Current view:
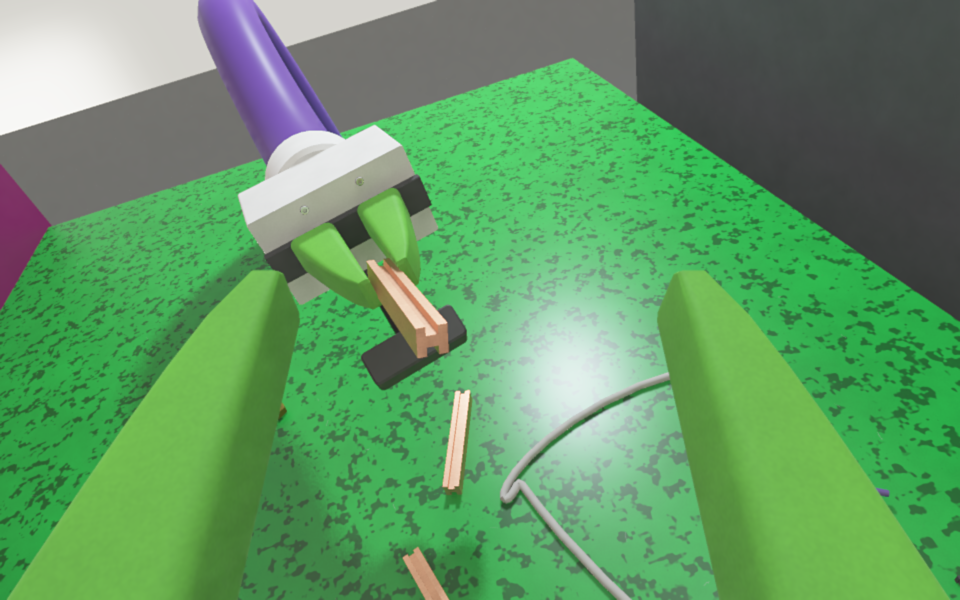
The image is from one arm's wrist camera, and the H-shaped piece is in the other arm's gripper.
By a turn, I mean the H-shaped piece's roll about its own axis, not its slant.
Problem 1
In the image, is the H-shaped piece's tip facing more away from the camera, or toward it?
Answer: toward

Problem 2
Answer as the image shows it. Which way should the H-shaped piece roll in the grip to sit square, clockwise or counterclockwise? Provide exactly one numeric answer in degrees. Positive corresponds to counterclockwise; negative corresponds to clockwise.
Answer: 22

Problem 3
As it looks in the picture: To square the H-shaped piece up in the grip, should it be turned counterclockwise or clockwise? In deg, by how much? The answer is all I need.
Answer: counterclockwise, 22 degrees
